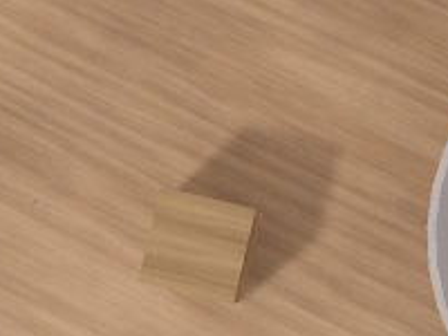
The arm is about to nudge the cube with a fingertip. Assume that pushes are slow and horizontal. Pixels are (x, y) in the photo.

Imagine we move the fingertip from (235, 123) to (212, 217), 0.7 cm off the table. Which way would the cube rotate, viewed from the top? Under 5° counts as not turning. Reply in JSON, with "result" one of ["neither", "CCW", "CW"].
{"result": "neither"}
